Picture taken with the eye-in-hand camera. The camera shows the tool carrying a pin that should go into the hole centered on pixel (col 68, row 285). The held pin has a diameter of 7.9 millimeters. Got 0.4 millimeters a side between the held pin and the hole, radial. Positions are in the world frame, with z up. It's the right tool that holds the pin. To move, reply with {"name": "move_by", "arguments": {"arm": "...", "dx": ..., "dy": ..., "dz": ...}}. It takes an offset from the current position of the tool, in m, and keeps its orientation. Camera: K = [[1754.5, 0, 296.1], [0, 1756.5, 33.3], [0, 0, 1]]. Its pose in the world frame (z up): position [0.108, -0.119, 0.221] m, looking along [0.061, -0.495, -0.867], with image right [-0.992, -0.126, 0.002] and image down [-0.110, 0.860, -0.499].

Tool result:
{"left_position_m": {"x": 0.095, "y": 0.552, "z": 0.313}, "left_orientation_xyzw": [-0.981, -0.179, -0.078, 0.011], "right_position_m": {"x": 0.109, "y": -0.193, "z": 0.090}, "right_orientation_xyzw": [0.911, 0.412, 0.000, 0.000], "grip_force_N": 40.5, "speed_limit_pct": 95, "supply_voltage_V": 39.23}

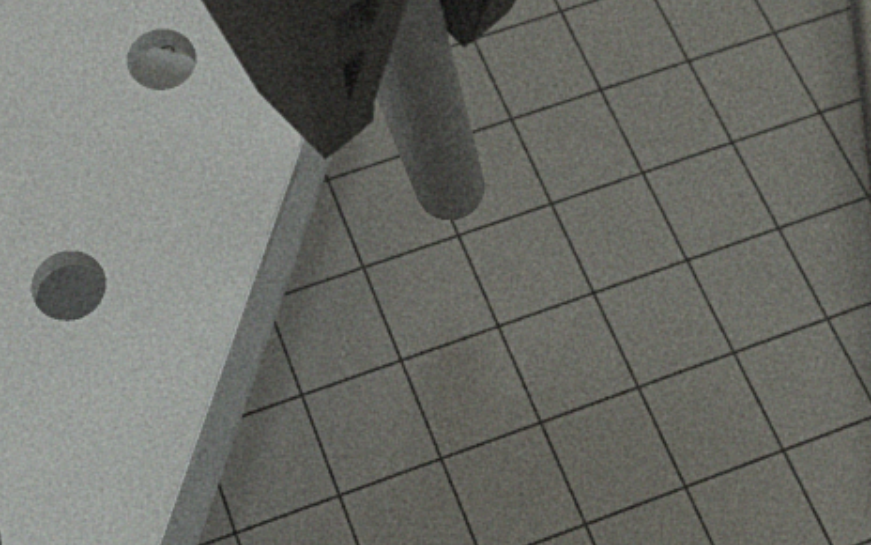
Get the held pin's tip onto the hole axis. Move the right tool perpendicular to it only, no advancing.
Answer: {"name": "move_by", "arguments": {"arm": "right", "dx": 0.042, "dy": 0.013, "dz": 0.000}}

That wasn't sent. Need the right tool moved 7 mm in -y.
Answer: {"name": "move_by", "arguments": {"arm": "right", "dx": 0.000, "dy": -0.007, "dz": 0.000}}

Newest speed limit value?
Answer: 95%
